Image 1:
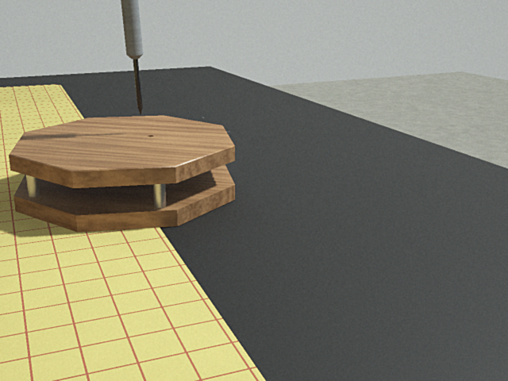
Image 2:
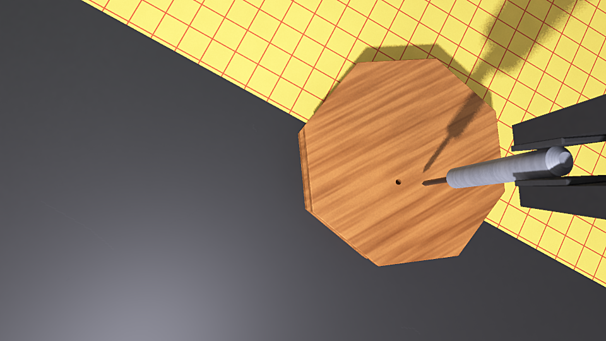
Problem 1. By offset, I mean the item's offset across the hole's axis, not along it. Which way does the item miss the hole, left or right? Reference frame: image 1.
left
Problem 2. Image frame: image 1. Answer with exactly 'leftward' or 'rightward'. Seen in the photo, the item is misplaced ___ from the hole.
leftward
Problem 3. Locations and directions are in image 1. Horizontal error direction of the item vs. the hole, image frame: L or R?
L
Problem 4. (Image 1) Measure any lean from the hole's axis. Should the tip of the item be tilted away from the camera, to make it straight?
No
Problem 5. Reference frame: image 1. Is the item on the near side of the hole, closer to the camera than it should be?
No
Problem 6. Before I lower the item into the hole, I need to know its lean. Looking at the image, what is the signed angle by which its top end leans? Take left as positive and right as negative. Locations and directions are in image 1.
3°
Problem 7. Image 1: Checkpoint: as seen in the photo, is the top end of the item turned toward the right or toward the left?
left
